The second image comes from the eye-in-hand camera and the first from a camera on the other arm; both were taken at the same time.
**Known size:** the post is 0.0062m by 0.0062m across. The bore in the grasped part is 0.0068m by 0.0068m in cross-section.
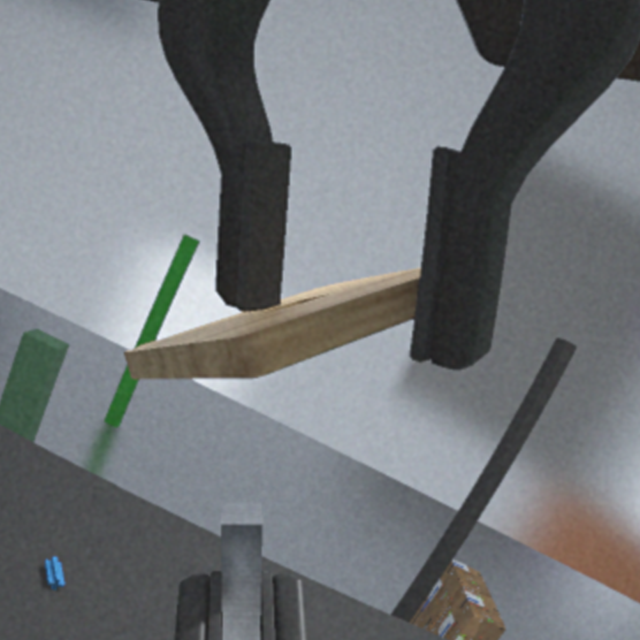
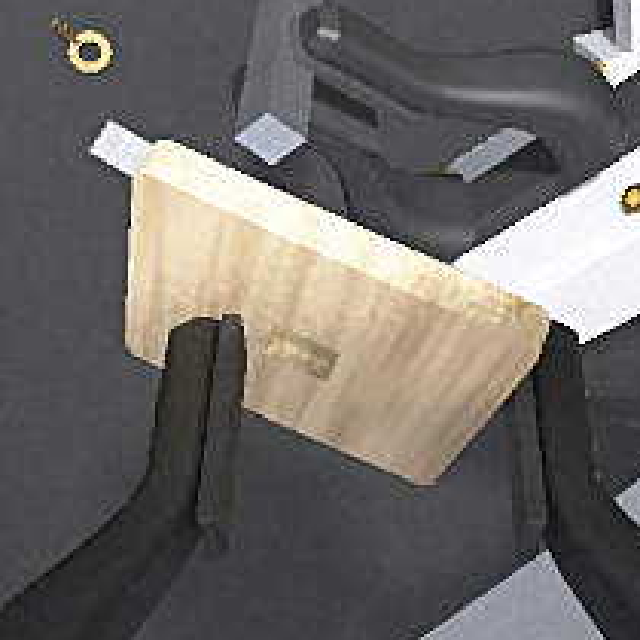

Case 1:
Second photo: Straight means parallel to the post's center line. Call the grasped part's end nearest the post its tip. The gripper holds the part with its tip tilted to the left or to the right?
The tip is tilted to the right.
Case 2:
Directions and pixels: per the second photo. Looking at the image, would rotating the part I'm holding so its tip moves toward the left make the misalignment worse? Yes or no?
No
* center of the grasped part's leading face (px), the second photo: [317, 319]
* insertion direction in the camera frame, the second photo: [0.05, -0.65, 0.76]
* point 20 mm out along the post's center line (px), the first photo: [241, 388]
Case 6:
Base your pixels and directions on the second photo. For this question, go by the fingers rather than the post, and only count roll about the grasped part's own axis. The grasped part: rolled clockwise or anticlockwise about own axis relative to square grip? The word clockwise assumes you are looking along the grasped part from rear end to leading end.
clockwise
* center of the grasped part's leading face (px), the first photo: [303, 334]
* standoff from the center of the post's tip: 29 mm
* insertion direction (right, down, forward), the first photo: [0.01, 0.91, 0.40]
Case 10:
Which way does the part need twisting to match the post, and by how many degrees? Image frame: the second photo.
Clockwise, 31°
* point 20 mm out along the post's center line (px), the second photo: [250, 271]
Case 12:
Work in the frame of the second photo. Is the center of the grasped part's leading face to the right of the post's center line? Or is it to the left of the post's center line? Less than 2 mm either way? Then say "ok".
right
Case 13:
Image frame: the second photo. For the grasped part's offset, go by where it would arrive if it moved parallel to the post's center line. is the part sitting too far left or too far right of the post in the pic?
too far right
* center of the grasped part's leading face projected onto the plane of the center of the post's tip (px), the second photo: [334, 119]
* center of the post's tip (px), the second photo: [269, 139]
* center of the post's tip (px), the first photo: [241, 513]
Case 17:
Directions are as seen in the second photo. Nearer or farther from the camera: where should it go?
farther
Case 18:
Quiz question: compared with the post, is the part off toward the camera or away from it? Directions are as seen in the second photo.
Toward it
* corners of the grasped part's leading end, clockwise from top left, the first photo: [128, 380], [329, 310], [501, 287], [254, 380]
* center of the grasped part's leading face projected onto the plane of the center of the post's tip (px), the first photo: [295, 523]
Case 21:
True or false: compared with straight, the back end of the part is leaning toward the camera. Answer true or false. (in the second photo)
false
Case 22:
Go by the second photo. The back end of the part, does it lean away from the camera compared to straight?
Yes
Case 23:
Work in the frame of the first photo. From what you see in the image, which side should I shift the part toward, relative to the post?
The left
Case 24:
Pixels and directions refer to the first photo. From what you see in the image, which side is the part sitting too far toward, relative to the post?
The right
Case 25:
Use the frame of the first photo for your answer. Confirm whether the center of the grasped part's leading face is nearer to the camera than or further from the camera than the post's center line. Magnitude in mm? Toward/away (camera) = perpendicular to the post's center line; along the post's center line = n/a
nearer, 3 mm
